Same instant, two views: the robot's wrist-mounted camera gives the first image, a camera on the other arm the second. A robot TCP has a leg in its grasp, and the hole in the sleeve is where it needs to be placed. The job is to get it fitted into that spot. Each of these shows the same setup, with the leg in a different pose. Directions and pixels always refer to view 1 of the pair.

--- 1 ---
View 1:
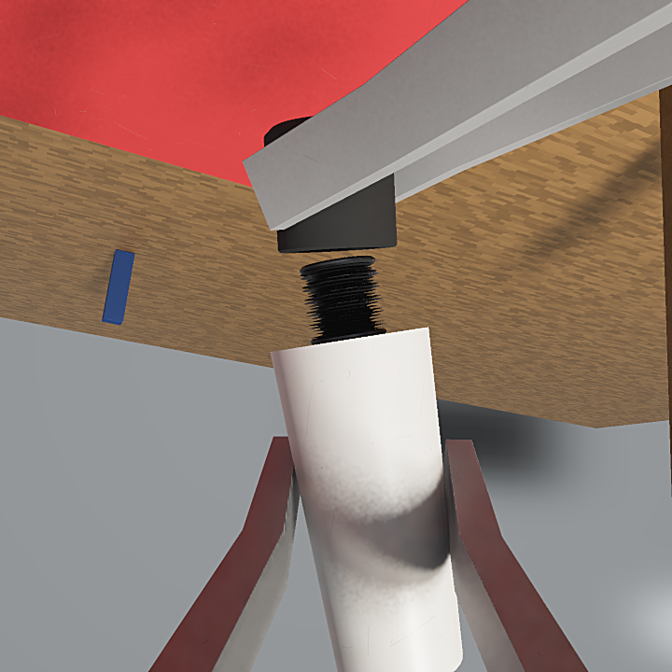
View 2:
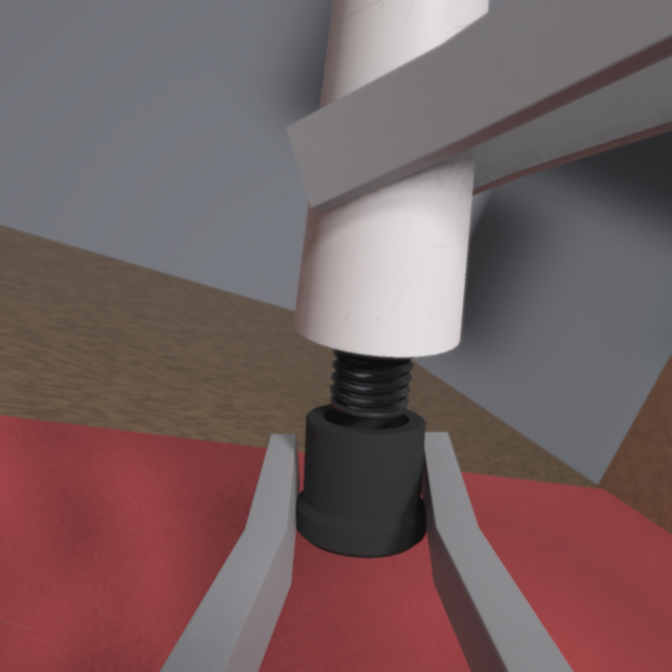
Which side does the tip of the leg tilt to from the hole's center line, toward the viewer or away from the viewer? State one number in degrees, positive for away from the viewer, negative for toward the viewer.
6
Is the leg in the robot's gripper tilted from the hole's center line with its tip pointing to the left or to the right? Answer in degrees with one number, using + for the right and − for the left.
-6

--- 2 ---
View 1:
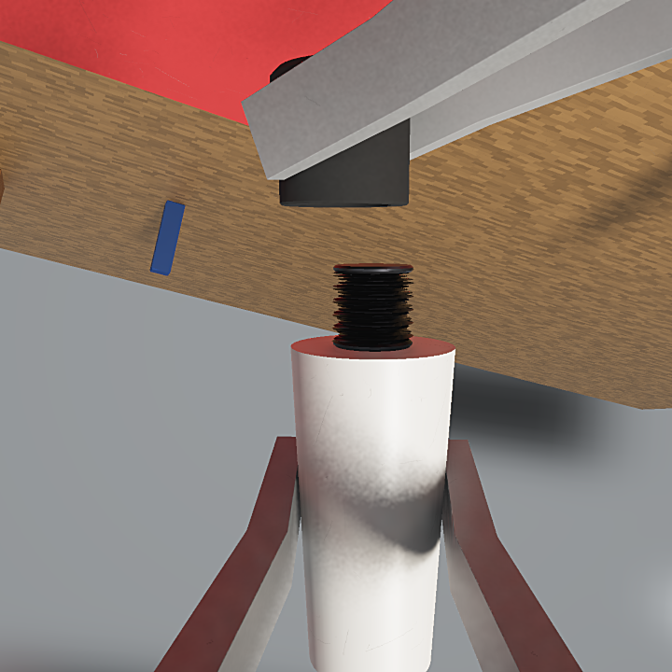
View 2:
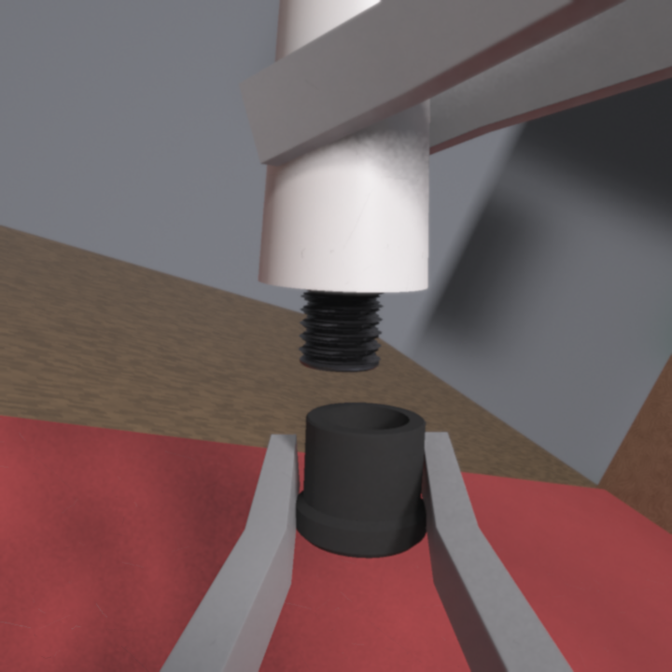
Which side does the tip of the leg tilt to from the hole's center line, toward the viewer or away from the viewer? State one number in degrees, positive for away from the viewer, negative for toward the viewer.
0
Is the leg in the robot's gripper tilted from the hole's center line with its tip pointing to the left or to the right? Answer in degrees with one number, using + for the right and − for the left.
0

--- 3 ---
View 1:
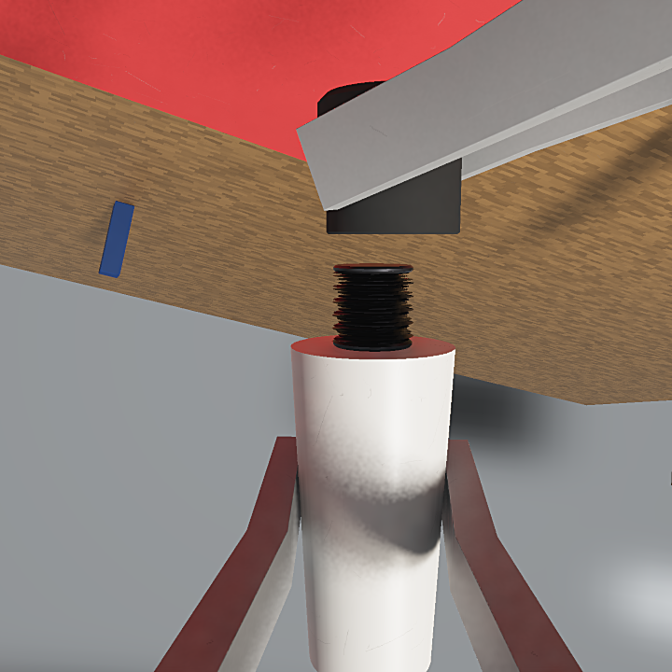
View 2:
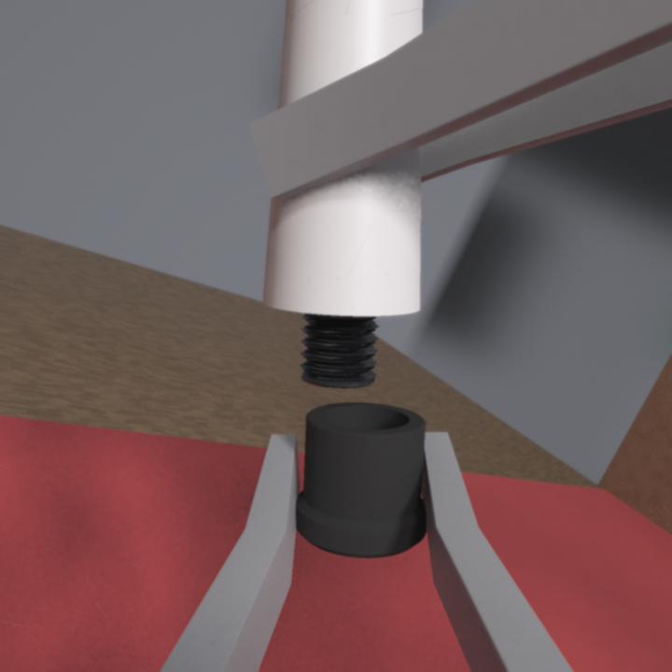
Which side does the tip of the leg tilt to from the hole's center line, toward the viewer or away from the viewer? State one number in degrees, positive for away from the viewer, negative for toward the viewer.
0
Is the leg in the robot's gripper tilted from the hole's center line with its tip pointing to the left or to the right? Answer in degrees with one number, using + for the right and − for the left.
0

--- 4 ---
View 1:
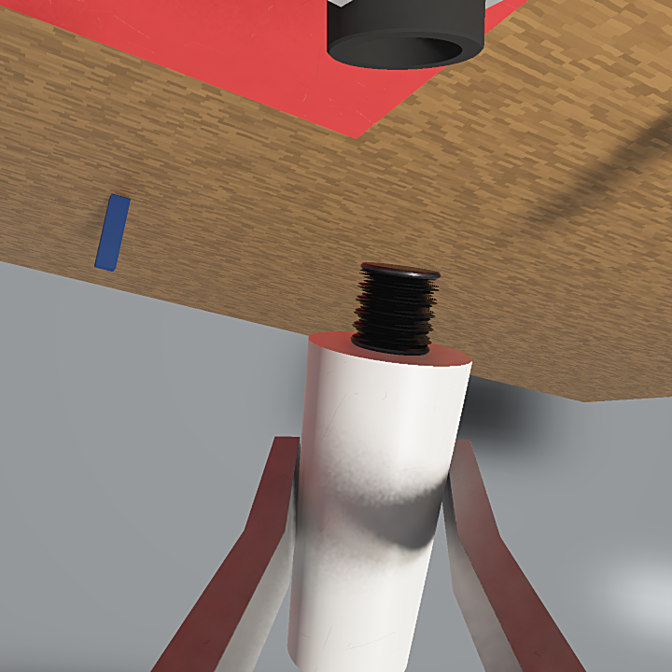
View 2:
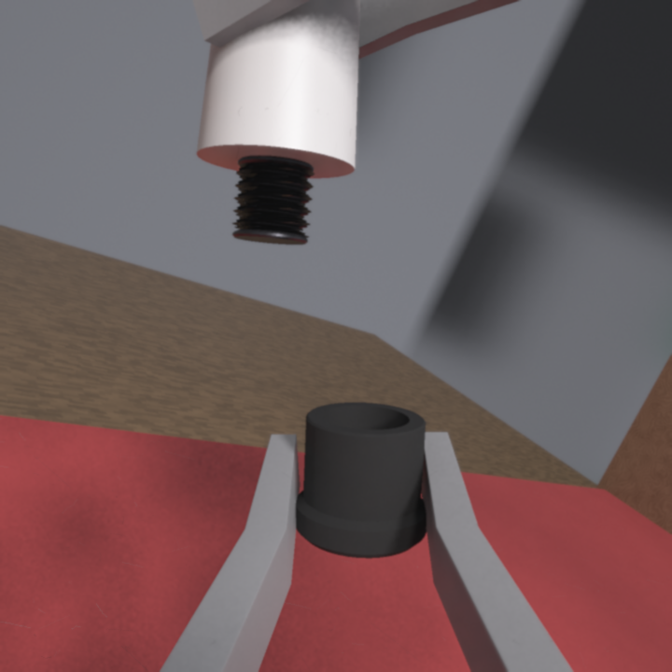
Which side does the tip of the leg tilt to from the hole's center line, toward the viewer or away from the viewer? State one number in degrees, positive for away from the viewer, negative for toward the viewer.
0
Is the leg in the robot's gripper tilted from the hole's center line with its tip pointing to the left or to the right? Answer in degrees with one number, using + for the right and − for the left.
7

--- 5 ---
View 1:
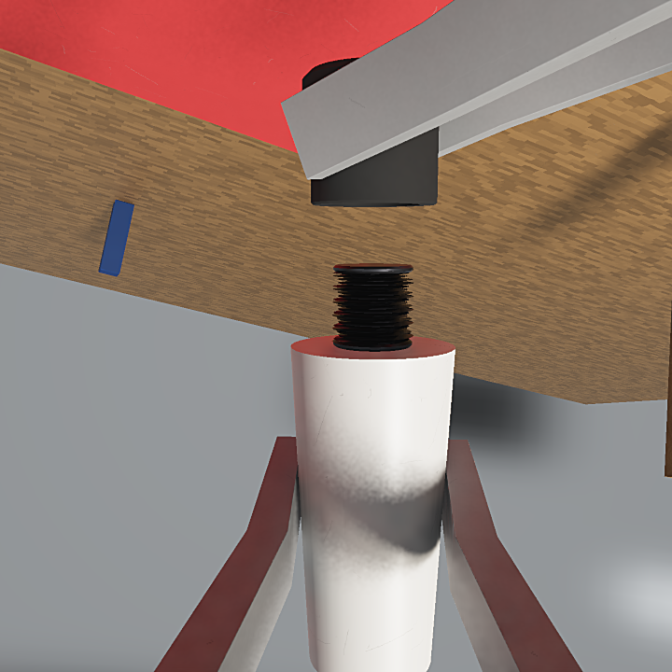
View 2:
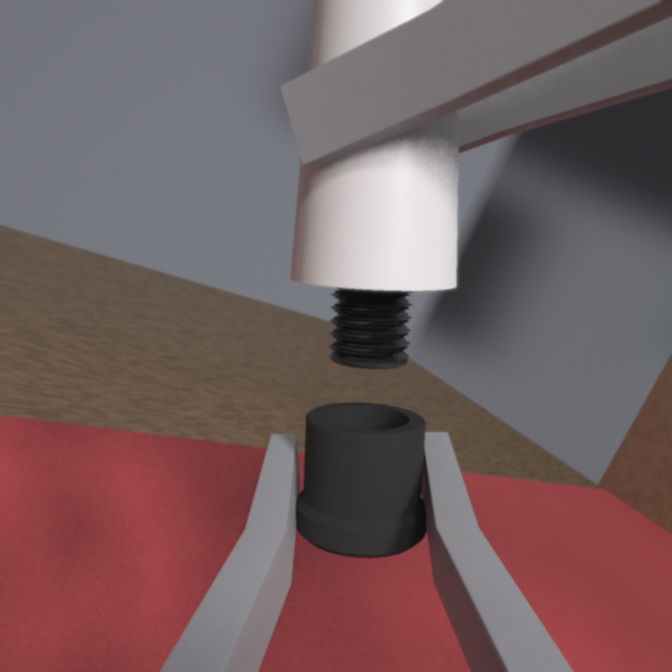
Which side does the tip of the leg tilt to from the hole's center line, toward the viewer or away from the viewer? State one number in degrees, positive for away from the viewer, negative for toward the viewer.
0
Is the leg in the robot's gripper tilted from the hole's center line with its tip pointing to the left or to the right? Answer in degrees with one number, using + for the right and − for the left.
0
